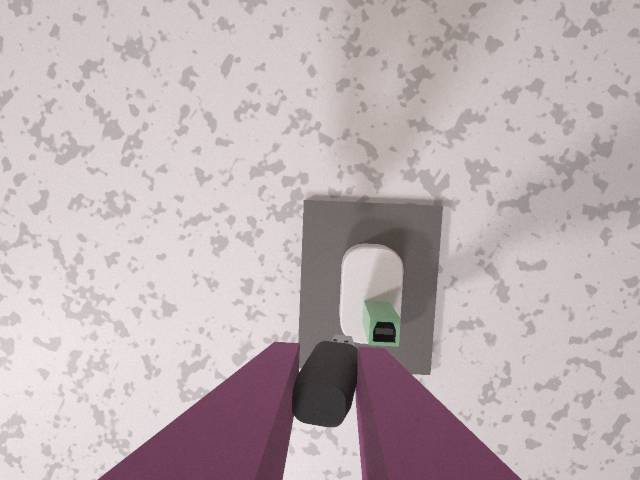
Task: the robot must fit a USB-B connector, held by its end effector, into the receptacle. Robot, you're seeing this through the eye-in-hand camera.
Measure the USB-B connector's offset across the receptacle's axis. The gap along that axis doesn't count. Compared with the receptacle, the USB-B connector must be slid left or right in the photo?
Right
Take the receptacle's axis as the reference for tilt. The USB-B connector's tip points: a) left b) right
b
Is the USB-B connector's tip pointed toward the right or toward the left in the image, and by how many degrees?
Toward the right, 10°
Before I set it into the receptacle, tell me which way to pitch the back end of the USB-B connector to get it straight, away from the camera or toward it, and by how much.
Away from the camera by 4°
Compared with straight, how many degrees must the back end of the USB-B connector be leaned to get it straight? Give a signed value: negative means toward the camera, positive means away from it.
+4°
